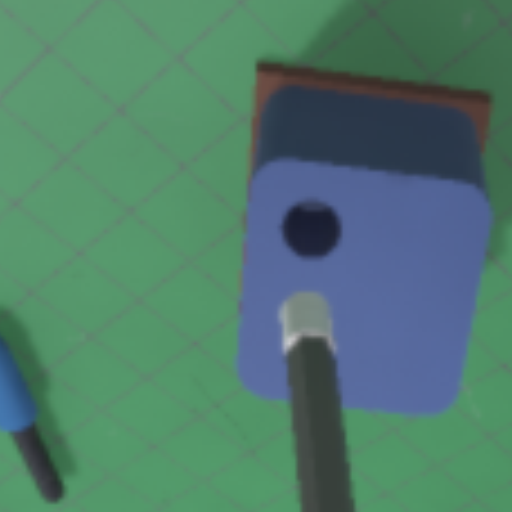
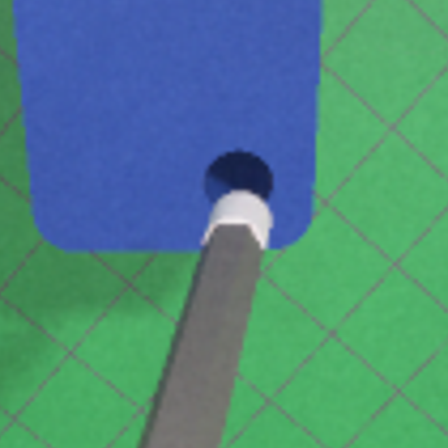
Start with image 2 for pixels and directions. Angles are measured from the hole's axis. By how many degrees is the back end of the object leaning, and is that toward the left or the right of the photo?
6°, toward the left.
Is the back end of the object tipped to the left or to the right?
left
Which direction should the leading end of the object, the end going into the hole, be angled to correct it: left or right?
left
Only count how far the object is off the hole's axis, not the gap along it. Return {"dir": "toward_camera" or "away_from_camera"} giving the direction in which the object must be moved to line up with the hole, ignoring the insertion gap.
{"dir": "away_from_camera"}
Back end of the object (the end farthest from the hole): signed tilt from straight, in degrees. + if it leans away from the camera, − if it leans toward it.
-10°
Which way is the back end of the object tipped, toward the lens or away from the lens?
Toward the lens
